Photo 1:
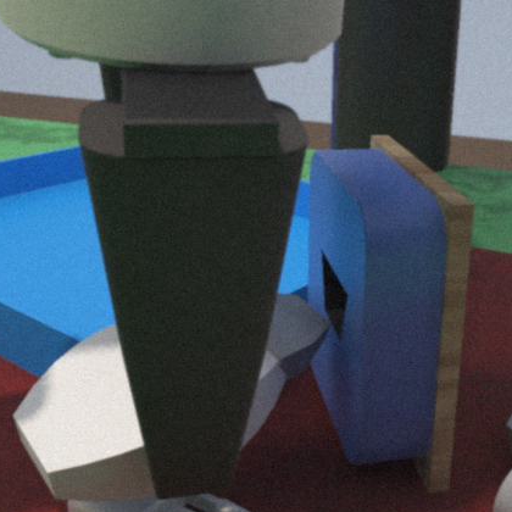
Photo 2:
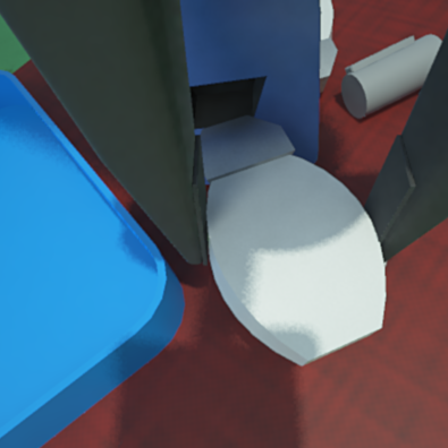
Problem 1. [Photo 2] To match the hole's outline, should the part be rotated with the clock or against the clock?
against
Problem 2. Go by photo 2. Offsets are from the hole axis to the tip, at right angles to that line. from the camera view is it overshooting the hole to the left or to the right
to the right
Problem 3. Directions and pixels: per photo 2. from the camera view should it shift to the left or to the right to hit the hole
to the left
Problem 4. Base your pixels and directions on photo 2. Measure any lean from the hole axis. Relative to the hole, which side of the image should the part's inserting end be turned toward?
Right
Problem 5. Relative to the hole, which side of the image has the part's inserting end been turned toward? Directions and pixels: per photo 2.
Left
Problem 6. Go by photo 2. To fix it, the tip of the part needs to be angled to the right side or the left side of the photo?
It needs to be angled to the right side.
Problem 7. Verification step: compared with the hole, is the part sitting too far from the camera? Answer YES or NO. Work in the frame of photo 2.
YES
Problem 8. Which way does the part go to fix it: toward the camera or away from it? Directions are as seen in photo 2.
Toward the camera, 4.8 mm.
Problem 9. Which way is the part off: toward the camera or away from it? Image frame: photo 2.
Away from the camera, 4.8 mm.
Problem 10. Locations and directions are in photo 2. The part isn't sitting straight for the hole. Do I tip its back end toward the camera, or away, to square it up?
Toward
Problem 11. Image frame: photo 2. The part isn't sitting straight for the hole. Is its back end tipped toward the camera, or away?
Away
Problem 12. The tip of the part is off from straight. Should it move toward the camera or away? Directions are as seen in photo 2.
away
